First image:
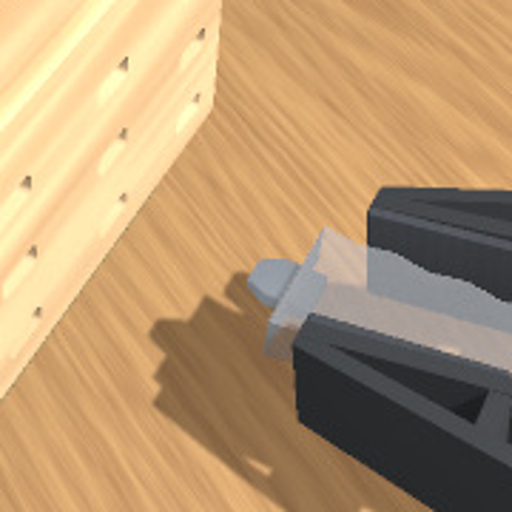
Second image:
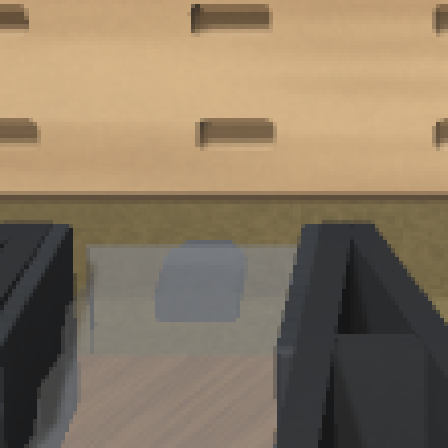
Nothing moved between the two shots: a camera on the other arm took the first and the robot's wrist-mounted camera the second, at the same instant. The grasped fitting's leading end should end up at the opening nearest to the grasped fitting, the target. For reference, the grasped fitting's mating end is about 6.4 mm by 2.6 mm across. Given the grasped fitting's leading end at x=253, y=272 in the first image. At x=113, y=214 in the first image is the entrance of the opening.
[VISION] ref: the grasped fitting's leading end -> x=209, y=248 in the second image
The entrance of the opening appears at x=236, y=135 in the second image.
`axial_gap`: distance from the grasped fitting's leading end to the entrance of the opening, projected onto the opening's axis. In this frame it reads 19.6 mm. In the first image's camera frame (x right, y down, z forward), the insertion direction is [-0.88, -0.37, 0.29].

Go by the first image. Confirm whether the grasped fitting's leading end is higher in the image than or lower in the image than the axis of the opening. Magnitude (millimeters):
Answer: 0.0 mm
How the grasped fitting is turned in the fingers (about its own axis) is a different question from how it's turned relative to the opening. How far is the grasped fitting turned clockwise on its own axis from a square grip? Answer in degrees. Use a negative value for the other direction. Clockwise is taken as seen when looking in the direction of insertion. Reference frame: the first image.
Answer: 0
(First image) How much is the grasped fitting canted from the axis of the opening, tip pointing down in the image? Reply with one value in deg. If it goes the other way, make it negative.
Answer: 0
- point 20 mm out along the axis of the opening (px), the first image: x=256, y=273
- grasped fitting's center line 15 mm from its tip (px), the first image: x=368, y=320
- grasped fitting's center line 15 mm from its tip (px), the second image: x=184, y=356
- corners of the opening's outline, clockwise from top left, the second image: x=196, y=118, x=274, y=118, x=276, y=151, x=198, y=151
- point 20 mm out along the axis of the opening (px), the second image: x=209, y=251
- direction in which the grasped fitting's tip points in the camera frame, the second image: [0.00, -0.37, 0.93]
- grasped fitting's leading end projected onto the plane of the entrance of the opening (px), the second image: x=236, y=135
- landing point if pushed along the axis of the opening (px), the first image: x=113, y=214
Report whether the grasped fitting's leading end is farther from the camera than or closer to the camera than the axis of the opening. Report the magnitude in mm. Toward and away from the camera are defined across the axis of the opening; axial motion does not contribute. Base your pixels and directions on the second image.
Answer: 0.0 mm
